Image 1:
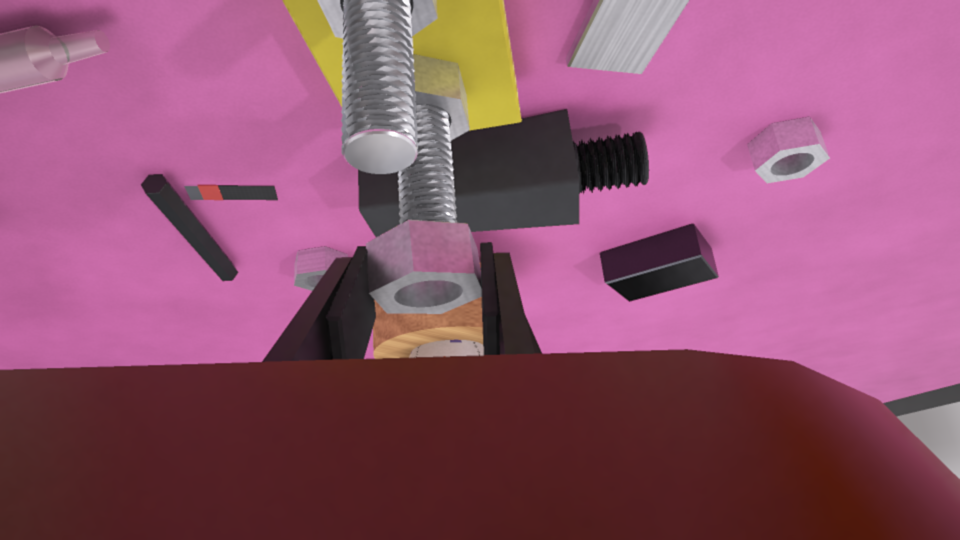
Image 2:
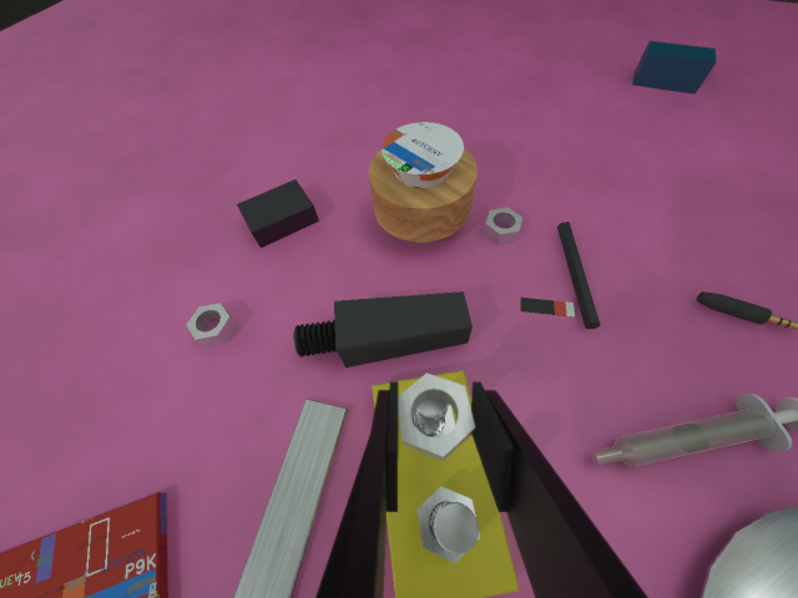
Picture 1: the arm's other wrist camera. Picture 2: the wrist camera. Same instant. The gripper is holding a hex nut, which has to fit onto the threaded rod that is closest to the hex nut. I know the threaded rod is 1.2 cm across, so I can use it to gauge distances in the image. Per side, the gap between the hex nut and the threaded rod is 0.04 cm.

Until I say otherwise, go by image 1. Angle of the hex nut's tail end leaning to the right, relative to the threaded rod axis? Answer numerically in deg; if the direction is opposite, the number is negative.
3

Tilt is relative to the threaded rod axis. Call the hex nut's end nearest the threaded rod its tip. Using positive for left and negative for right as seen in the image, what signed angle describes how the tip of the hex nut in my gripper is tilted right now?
3°

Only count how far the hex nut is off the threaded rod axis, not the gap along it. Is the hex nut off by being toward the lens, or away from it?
Toward the lens, 7.6 mm.

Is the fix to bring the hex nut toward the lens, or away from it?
Away from the lens, 7.6 mm.

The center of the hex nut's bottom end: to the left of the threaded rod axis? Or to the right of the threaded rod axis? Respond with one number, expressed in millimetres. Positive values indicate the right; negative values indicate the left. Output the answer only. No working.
-1.2

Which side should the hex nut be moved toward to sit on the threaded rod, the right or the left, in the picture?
right
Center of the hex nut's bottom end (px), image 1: [423, 245]
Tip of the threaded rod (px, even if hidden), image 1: [429, 248]
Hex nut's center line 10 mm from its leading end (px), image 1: [428, 293]
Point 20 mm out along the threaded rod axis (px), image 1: [435, 342]
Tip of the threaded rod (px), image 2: [430, 397]
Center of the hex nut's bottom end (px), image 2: [435, 420]
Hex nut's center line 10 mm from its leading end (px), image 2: [434, 412]
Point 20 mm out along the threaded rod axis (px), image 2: [432, 376]
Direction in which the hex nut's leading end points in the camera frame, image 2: [0.10, 0.51, 0.85]
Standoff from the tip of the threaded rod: 3.0 mm
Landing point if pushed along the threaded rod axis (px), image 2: [434, 422]
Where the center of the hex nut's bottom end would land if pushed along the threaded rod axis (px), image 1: [422, 231]
